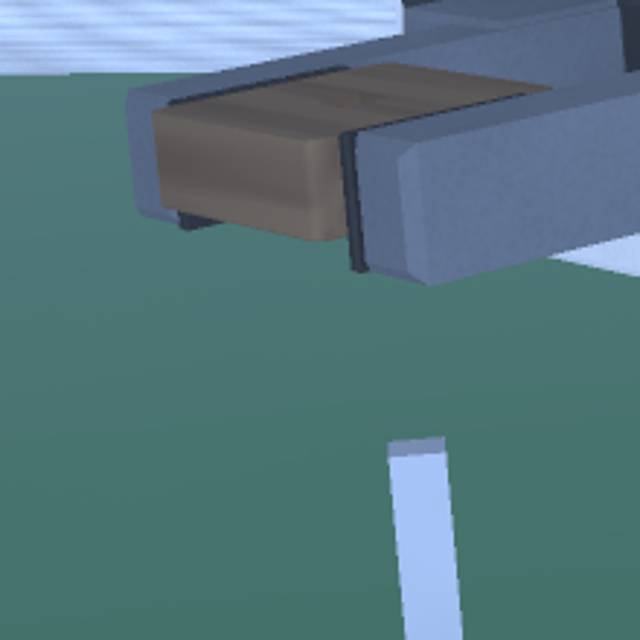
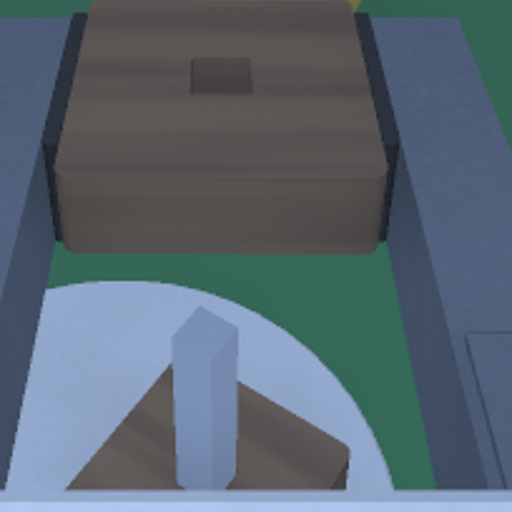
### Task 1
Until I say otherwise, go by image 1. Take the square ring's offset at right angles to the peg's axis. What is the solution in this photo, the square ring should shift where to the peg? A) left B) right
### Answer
B

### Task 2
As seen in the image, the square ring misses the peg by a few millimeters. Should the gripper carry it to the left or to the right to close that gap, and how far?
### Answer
To the right, 3.6 mm
